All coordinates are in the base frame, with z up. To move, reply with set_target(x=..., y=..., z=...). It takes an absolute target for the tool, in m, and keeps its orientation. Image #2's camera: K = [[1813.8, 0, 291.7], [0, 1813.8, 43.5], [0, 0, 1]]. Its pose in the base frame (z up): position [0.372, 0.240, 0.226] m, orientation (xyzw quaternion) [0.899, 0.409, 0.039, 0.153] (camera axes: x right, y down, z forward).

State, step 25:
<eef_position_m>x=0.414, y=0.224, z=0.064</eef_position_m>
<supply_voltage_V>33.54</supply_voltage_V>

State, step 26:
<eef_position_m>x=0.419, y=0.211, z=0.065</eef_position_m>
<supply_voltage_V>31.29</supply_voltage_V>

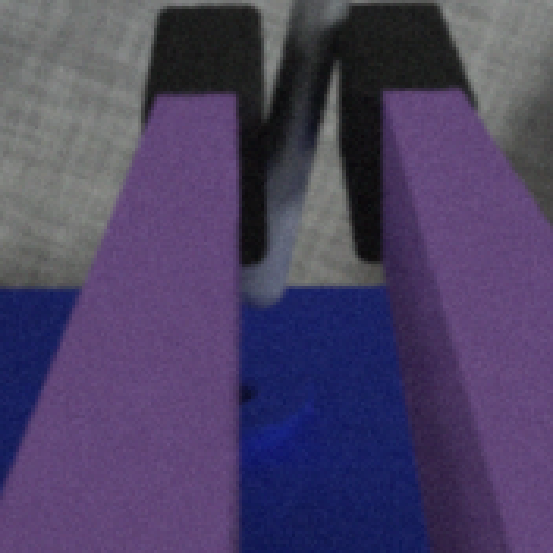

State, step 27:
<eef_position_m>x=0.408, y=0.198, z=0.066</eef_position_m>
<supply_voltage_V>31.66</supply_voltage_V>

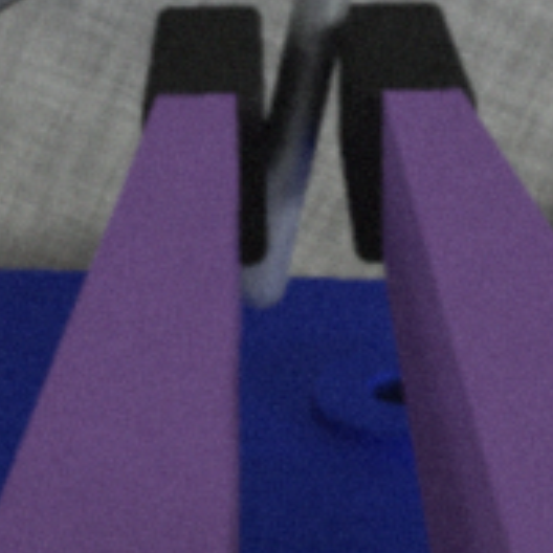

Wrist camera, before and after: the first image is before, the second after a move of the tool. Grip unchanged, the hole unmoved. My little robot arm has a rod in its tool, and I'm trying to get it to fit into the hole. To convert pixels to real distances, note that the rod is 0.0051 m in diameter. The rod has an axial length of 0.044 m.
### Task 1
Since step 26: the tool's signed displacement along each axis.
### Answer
x=-0.011, y=-0.013, z=0.001
